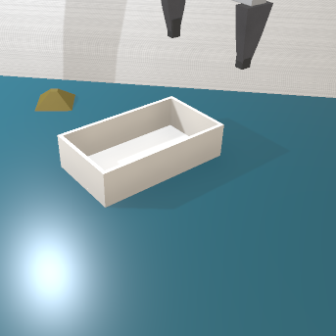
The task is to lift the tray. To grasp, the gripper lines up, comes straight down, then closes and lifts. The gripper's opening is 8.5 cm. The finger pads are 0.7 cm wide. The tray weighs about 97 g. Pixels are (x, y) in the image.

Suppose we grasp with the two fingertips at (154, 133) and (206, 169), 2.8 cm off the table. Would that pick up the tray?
Yes
